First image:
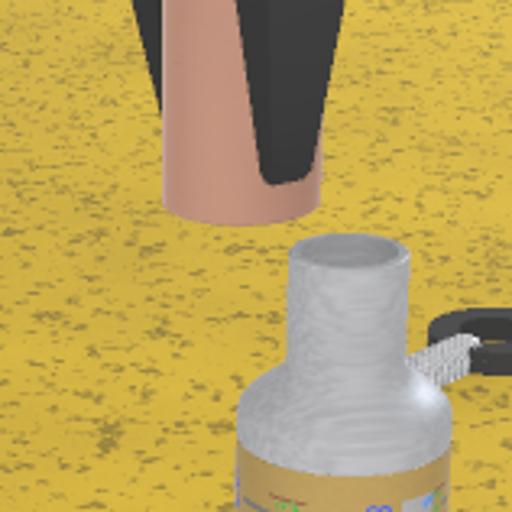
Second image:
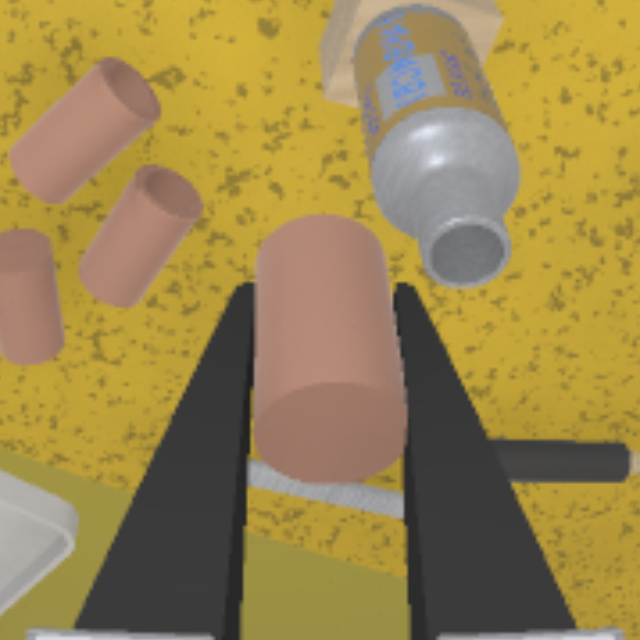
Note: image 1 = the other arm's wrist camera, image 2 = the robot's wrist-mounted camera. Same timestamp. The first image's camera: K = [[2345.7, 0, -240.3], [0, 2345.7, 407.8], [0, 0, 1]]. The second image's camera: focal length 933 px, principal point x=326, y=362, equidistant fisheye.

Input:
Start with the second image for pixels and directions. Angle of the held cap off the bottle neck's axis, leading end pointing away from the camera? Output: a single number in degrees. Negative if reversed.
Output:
0
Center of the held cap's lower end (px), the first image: x=241, y=202
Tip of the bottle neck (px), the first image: x=348, y=250
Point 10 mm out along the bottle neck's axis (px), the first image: x=351, y=161
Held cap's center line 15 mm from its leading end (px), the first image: x=242, y=76
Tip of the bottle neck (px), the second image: x=467, y=254
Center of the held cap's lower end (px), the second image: x=320, y=265
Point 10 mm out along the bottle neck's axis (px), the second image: x=479, y=301
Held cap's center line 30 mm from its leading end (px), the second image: x=332, y=428
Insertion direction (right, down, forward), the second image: [-0.05, -0.70, 0.71]
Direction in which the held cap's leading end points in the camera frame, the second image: [-0.05, -0.70, 0.71]
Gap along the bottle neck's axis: 0 mm
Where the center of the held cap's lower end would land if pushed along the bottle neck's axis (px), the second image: x=320, y=265
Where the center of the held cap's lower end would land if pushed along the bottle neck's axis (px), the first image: x=241, y=203
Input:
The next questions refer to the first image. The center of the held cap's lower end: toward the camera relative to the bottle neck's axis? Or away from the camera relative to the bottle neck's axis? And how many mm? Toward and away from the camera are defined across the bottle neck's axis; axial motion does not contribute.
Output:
Away, 17 mm
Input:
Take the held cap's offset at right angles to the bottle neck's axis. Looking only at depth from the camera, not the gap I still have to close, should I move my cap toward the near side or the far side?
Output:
Toward the near side.
